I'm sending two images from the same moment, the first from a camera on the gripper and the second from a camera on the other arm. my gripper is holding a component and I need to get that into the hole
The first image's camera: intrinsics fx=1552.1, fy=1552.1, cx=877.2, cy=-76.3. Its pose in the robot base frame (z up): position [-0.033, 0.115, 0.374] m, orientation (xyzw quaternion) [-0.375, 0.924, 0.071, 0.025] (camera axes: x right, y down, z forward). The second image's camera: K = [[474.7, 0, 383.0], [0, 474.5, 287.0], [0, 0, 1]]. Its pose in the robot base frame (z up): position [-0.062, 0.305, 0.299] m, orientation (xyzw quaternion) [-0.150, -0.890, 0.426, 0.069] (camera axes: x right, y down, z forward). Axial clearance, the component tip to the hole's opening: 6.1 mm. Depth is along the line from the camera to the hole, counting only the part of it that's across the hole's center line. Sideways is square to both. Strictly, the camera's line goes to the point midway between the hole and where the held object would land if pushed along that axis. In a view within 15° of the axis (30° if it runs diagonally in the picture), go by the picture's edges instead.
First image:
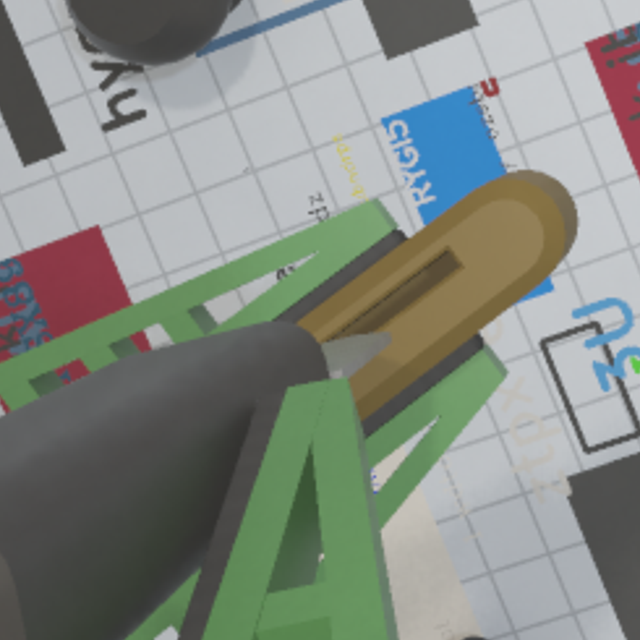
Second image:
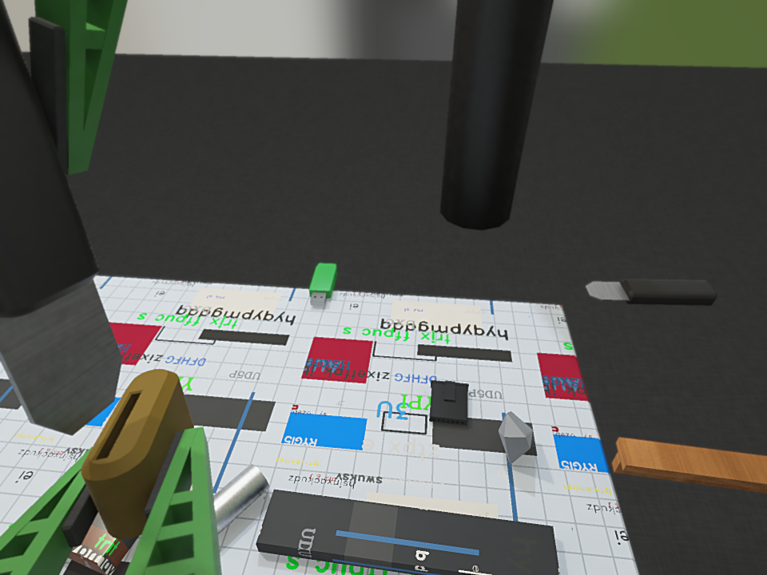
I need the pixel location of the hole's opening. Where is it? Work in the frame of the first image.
[366, 324]
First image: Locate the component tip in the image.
[302, 351]
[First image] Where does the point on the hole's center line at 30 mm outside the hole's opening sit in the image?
[299, 372]
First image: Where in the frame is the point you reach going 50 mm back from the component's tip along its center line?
[141, 459]
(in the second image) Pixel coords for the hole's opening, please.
[119, 421]
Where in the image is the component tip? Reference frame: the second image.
[93, 417]
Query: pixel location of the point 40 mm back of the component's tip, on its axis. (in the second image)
[23, 249]
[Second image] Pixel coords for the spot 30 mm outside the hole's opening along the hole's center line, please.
[76, 310]
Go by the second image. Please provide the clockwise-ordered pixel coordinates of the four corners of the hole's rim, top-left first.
[130, 392], [140, 391], [106, 456], [94, 458]
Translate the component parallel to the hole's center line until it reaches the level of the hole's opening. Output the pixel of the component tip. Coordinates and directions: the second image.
[102, 439]
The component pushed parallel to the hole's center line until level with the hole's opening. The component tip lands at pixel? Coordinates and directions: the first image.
[316, 341]
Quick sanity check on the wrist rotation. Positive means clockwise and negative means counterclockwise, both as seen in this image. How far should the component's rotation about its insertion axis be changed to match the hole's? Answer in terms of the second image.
-23.9°
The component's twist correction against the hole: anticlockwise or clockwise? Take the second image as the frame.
The twist correction is anticlockwise.
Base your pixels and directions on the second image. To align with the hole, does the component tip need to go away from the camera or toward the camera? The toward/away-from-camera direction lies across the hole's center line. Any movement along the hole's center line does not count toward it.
Away
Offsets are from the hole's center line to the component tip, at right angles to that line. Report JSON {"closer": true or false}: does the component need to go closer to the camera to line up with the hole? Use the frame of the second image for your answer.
{"closer": false}
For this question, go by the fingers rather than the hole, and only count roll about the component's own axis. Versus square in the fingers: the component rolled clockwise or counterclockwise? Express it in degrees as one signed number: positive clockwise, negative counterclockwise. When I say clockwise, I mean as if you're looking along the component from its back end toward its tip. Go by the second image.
-3.2
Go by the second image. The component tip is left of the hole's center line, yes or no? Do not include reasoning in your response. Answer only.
Yes
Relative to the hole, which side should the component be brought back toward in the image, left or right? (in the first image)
Right
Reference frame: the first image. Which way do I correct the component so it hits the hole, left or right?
right
